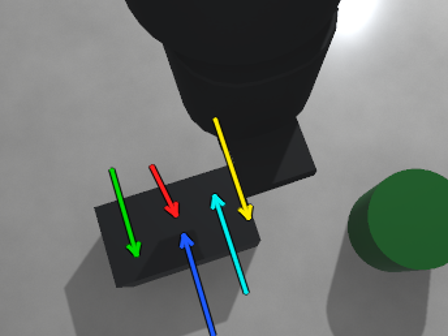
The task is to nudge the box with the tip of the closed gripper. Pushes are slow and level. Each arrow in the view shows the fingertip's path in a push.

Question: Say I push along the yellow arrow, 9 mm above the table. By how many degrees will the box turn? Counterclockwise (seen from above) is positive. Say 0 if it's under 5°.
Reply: -38
